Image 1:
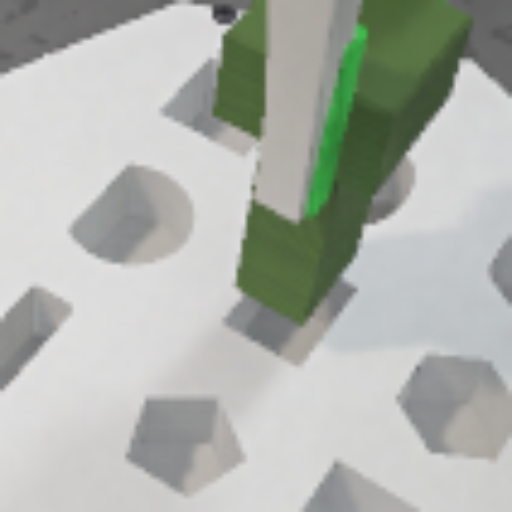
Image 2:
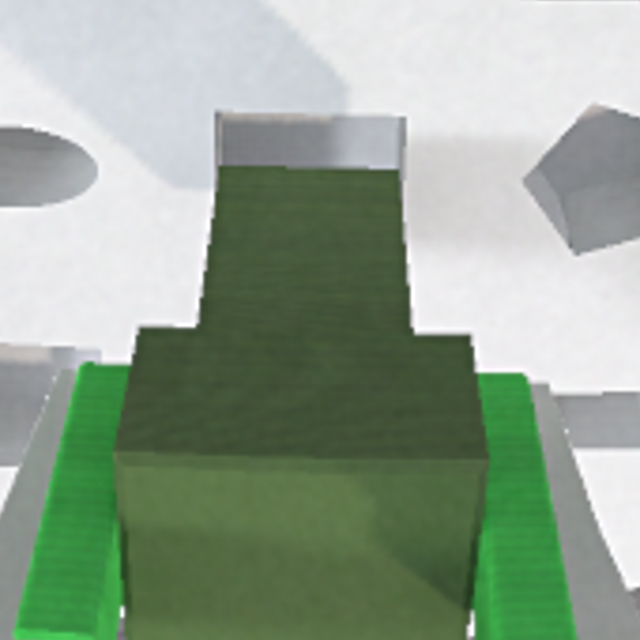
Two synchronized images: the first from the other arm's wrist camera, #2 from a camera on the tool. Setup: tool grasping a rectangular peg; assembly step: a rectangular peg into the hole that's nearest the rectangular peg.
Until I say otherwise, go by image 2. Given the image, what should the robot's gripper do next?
It's lined up and straight, so slide it straight in.
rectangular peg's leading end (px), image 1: (296, 271)
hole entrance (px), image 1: (291, 305)
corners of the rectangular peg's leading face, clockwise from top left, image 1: (290, 218), (356, 255), (302, 327), (234, 287)
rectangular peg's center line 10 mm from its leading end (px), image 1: (302, 242)
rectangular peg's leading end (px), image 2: (307, 222)
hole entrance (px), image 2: (308, 177)
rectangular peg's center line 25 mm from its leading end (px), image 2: (305, 321)
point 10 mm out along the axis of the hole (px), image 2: (308, 211)
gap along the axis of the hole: 12.0 mm
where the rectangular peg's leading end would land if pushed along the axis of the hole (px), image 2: (308, 181)
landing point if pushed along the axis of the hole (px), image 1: (288, 303)
